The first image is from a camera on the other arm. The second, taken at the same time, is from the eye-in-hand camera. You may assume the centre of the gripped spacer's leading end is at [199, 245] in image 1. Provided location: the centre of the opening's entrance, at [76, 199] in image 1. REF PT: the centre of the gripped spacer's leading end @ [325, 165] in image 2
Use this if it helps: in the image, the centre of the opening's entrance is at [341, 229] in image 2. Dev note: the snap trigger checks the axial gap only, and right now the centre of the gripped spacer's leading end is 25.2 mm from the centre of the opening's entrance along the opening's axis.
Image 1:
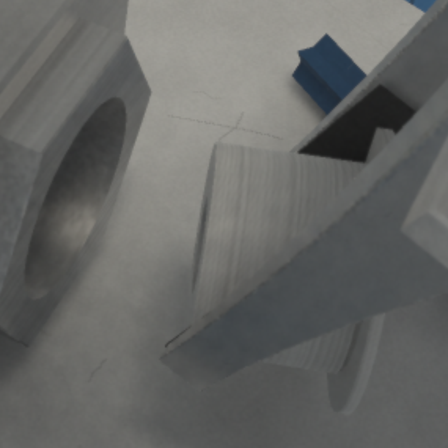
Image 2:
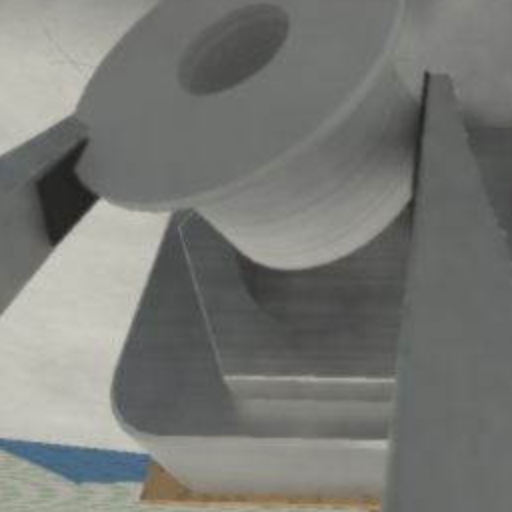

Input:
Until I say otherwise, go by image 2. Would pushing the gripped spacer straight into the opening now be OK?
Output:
No. Tilt the gripped spacer's tail end 18° right and 7° towards the camera, pivoting on its leading end. Move the gripped spacer 2.2 mm away from the camera. Then guide it straight in.

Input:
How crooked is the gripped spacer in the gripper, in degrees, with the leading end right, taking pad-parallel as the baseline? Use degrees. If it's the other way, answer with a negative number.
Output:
19
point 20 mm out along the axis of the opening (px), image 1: [172, 240]
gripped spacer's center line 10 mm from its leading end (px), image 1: [254, 253]
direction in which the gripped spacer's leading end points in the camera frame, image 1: [-0.98, -0.15, 0.15]
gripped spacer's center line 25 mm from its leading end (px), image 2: [250, 69]
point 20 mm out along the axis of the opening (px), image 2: [329, 171]
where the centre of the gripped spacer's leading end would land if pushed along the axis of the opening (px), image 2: [340, 239]
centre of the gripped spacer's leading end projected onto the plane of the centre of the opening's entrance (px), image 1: [77, 192]

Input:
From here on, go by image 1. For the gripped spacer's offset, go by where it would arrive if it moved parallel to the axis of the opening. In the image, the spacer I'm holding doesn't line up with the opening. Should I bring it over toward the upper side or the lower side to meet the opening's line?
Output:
lower

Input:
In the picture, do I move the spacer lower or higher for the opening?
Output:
Move it lower in the picture.

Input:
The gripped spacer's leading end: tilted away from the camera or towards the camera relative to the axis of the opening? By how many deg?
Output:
towards, 13°

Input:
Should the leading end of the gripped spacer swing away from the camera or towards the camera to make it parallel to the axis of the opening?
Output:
away
